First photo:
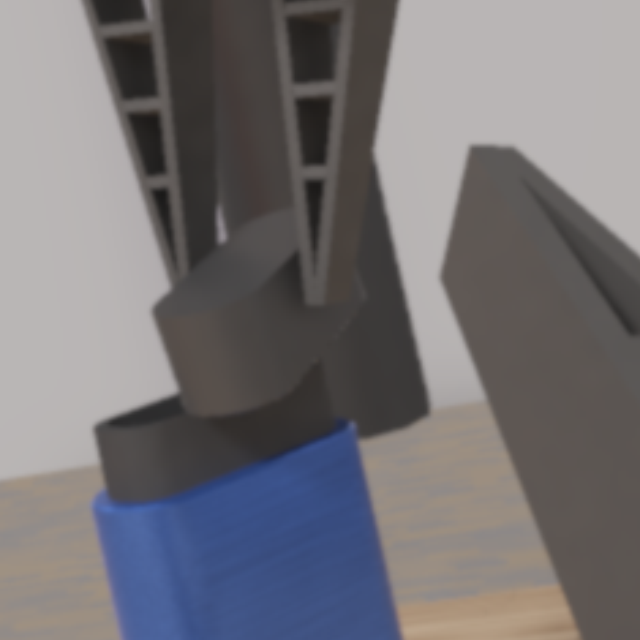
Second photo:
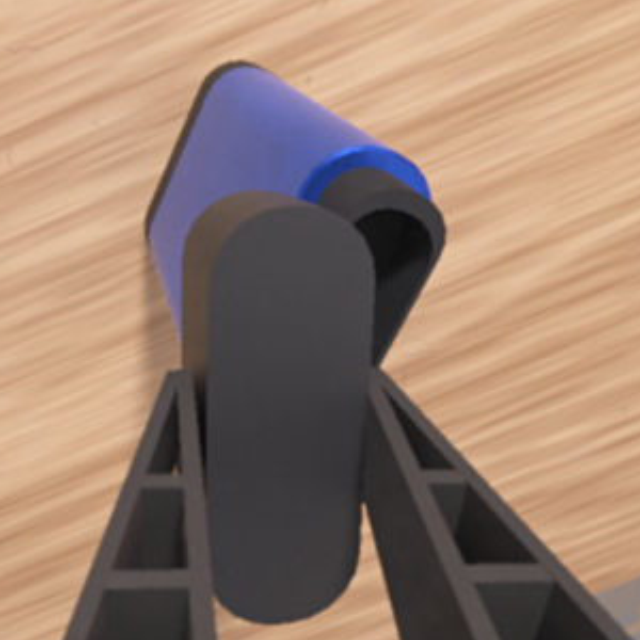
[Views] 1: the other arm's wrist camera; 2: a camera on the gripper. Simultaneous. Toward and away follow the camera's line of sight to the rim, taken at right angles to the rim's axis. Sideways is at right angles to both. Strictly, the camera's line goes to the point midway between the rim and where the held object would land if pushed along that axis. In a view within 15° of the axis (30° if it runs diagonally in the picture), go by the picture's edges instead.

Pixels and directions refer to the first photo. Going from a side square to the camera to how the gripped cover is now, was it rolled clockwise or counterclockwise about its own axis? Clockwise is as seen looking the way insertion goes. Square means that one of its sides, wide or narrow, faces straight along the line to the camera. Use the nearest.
Clockwise
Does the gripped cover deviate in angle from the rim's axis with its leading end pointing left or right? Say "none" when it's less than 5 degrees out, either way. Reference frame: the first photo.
Right
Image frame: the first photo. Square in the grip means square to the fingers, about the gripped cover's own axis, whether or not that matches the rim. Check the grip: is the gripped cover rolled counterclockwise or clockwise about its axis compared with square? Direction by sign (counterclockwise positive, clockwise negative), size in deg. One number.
-0.1
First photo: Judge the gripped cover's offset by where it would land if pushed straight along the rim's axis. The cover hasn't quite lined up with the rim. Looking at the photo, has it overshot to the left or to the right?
It has overshot to the right.
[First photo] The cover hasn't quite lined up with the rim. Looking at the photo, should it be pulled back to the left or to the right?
It should be pulled back to the left.
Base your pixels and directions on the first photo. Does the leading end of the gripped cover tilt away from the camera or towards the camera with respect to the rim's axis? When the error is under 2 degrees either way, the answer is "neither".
Away
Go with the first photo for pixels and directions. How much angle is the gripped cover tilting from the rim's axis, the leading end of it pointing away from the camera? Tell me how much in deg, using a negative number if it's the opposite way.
7.5
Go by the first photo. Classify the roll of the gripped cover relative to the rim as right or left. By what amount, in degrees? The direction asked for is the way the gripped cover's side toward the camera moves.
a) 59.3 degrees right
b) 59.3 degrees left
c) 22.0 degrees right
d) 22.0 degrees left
c
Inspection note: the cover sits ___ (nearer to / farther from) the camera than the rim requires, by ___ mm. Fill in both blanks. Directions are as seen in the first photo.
Nearer to, 4.2 mm
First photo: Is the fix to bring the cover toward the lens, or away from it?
Away from the lens, 4.2 mm.
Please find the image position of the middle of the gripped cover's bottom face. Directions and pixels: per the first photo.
(279, 350)
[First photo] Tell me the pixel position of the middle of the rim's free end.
(210, 392)
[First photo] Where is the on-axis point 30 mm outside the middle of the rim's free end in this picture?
(171, 223)
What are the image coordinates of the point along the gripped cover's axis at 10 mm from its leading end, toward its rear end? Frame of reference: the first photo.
(260, 295)
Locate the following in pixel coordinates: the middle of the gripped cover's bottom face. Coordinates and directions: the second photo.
(251, 381)
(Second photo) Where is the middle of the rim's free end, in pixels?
(337, 345)
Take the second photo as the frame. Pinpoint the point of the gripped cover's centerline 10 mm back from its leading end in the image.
(271, 406)
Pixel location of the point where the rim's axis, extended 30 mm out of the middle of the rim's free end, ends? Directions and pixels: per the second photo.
(418, 461)
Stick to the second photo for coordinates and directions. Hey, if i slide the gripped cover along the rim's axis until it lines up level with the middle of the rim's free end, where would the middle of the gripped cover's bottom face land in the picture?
(243, 362)
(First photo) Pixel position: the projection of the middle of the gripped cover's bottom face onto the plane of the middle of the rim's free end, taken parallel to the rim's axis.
(286, 383)
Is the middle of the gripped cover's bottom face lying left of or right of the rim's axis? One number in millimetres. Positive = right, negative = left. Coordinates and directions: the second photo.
-12.8
